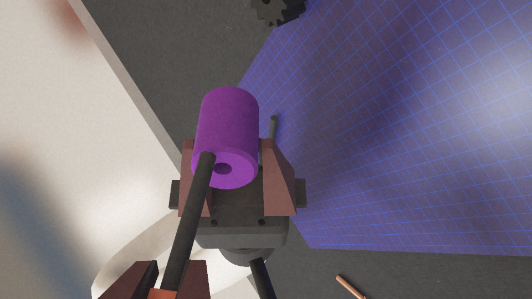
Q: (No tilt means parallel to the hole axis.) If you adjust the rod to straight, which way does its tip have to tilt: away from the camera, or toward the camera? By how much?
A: Away from the camera, 9 degrees
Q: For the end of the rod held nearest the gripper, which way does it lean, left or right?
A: left
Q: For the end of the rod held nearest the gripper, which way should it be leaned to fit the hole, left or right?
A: right
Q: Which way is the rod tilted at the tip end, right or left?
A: Right
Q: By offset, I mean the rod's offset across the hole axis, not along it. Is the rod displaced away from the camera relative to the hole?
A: No
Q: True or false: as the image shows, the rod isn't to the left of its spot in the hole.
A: False
